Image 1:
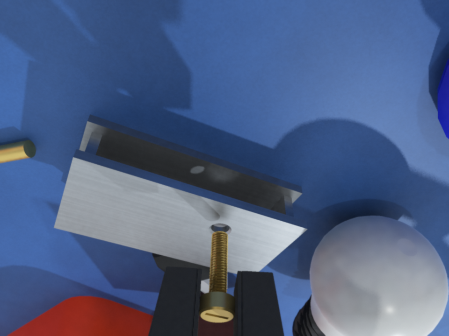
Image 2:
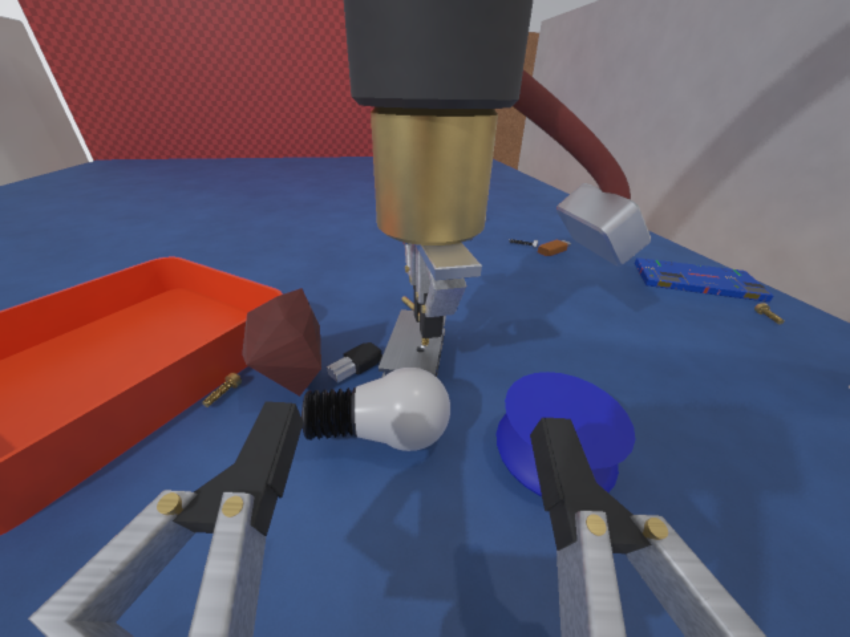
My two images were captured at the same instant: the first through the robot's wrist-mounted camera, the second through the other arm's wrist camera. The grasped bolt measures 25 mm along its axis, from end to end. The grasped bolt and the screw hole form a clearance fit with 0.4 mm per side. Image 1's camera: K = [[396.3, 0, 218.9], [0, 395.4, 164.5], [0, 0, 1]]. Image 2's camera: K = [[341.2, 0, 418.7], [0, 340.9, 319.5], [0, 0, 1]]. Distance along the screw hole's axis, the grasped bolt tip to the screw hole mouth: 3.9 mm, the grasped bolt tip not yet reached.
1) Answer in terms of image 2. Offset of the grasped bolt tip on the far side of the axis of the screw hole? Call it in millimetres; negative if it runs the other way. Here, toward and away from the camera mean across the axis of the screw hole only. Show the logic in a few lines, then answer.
Image 2: tip at [425, 343], screw hole at [420, 349]
Image 1: tip at [219, 235], screw hole at [220, 229]
Let g be the gap along the axis, d the offset away from image 2's camera, and s the offset to the right in image 2
s ≈ 2.9 mm
In image 2 it looks 3.5 mm out along the axis: 0.78 g + 0.62 d = 3.5
In image 1 it looks 0.0 mm across the axis (right is positive): -0.96 d + 0.27 s = 0.0
Solving: g = 3.8 mm, d = 0.8 mm
Final answer: +0.8
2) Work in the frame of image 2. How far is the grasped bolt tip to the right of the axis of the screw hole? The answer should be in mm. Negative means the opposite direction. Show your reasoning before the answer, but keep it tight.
Tip at [425, 343], screw hole at [420, 349]
Gap along the axis ≈ 3.9 mm
Pushed straight in, it lands at [424, 348]
Its miss has a component of 4.2 px right
Scale that way ≈ 1.46 px/mm
Offset = 4.2 / 1.46 = 2.9 mm
Final answer: +2.9
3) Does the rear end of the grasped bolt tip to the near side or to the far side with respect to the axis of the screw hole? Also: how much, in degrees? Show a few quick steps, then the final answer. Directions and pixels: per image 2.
If it were straight, the grasped bolt would be seen about 52° from end-on
It's seen about 52° from end-on
Its rear end leans 52 - 52 = 0°
Final answer: 0°
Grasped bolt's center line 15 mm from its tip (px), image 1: [218, 281]
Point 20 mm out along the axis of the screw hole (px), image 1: [217, 290]
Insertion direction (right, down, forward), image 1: [0.03, -0.73, 0.68]
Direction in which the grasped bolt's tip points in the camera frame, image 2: [-0.01, 0.83, 0.55]
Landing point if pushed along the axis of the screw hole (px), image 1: [220, 224]
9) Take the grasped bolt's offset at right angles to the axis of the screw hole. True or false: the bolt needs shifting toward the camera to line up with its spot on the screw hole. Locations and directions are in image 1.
False
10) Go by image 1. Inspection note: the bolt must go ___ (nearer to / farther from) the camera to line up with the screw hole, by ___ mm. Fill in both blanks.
Farther from, 3.0 mm
